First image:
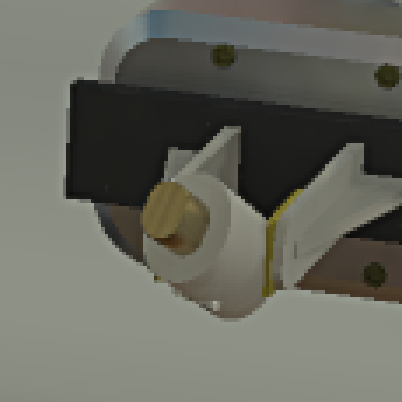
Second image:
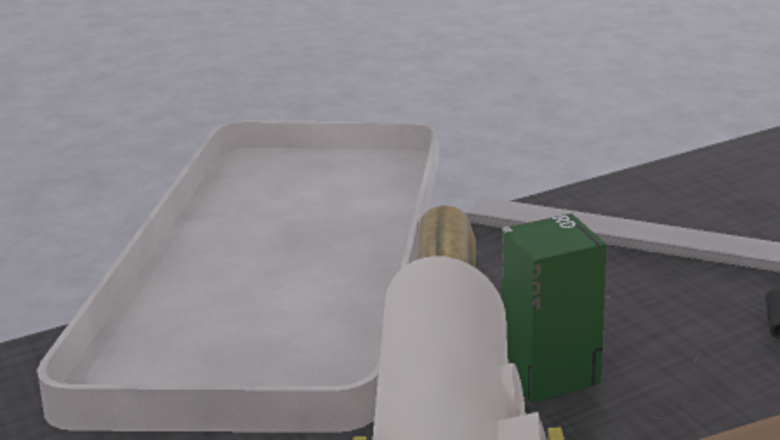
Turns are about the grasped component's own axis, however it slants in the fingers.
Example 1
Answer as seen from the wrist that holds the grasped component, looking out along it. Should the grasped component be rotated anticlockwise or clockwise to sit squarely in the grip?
Clockwise
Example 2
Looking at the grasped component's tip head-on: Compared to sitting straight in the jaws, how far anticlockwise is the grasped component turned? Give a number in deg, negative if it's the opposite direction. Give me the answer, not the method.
-14.3
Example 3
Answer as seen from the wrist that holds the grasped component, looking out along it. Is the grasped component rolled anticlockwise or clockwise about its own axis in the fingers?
Anticlockwise
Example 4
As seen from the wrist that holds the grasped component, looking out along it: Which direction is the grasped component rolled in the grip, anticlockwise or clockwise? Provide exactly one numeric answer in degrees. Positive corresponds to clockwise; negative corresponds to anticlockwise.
-14.3
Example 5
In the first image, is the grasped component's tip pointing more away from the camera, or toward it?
Toward
